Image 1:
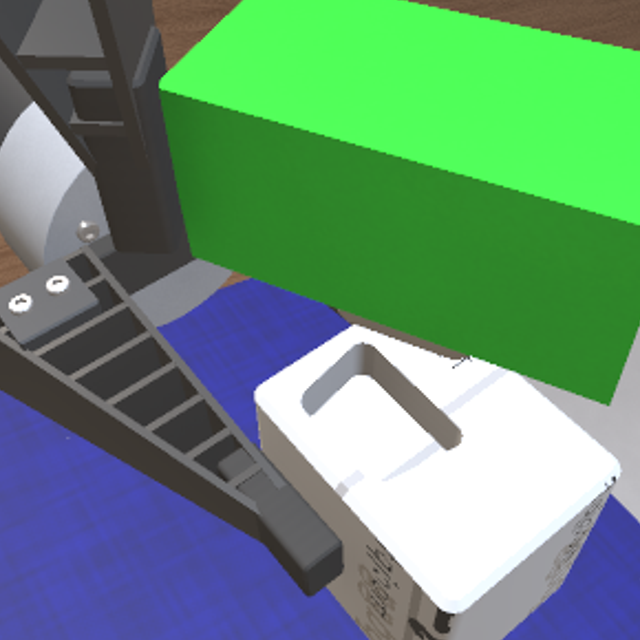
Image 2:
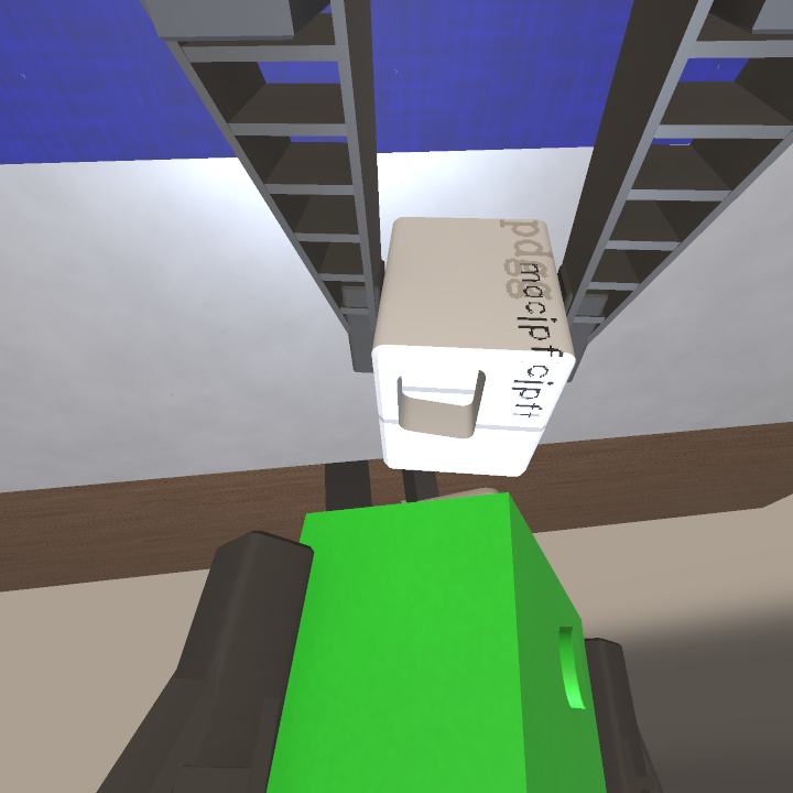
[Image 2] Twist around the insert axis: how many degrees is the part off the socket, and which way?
24°, counterclockwise

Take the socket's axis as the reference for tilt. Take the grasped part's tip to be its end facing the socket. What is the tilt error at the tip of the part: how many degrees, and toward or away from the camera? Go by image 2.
2° away from the camera

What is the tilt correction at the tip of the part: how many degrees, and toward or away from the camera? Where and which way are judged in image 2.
2° toward the camera

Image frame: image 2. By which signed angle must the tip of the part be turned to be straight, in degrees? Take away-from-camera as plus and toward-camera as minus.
-2°

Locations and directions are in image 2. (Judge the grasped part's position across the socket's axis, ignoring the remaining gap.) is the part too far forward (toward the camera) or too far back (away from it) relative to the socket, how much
too far back, 1 mm

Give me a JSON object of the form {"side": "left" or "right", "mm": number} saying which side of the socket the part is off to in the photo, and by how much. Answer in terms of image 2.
{"side": "right", "mm": 6}

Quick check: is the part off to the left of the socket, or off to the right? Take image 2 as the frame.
It's off to the right.

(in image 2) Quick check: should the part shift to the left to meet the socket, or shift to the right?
It should shift to the left.
